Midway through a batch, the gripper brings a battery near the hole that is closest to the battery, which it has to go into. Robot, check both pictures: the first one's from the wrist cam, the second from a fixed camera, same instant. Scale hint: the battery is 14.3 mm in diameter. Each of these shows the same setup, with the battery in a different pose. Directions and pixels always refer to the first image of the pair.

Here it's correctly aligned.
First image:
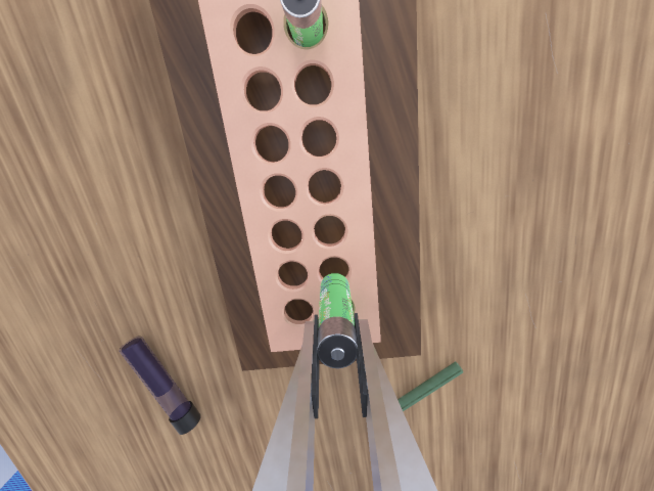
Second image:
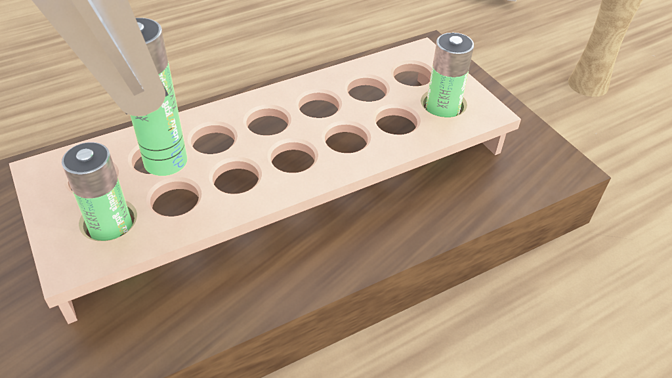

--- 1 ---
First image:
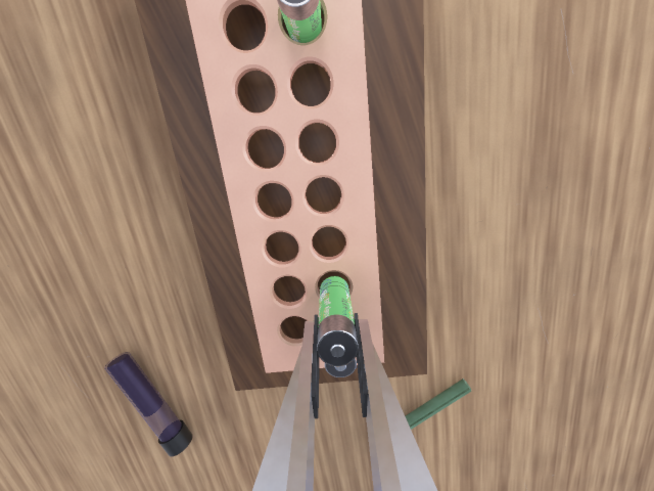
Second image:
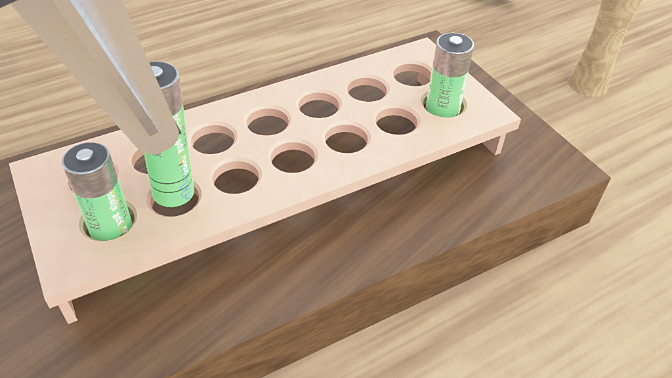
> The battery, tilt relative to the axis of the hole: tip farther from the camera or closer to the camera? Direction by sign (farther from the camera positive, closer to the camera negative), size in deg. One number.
2.7
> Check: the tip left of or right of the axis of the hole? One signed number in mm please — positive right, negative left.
0.2
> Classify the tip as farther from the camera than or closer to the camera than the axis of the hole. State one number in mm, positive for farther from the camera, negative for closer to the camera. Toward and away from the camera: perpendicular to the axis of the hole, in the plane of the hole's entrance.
0.0

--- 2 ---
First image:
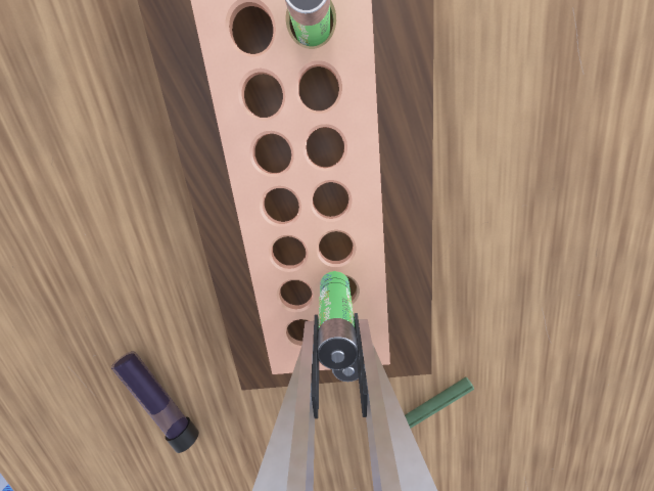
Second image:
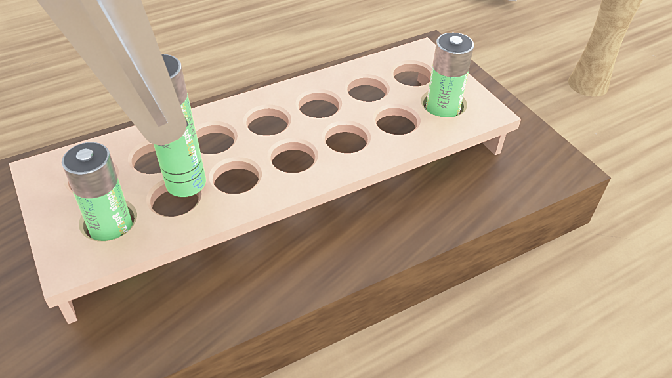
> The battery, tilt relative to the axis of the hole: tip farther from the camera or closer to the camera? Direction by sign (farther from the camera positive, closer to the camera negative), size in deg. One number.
-1.7
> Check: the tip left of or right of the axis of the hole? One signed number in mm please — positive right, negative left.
-2.8
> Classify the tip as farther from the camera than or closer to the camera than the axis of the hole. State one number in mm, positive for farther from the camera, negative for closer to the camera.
-5.5

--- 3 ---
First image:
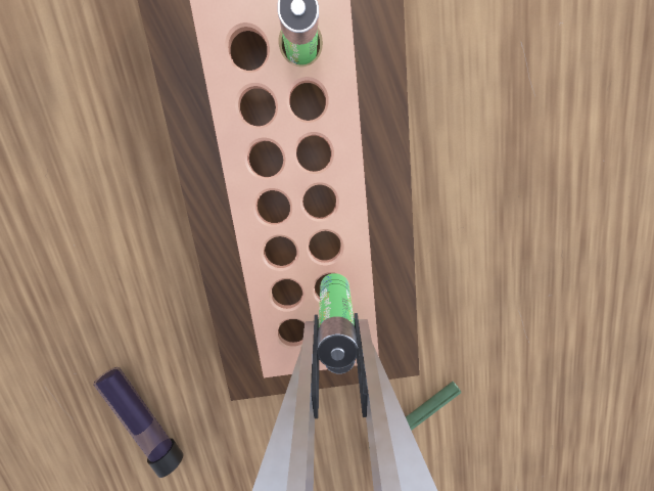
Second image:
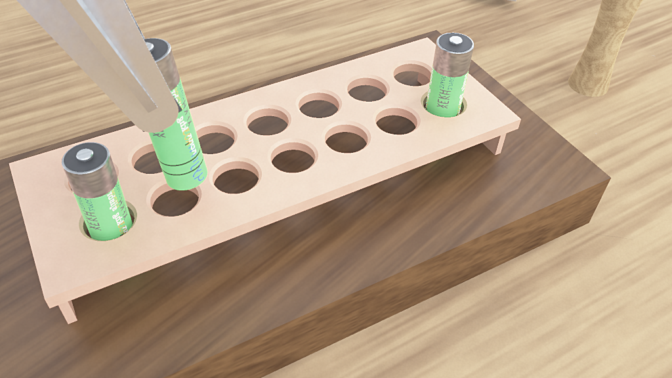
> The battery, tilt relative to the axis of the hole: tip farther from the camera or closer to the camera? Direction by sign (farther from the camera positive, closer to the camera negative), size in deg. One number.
-4.0
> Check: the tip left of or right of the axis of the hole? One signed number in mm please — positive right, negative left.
2.6
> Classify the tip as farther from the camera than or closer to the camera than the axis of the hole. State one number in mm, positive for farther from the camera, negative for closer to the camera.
-5.3
